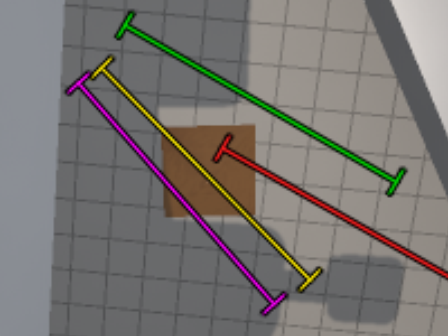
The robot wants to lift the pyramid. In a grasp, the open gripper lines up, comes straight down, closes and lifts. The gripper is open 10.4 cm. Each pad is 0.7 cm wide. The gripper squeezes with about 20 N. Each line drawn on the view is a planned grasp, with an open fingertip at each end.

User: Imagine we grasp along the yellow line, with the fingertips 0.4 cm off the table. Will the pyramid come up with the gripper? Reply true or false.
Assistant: false
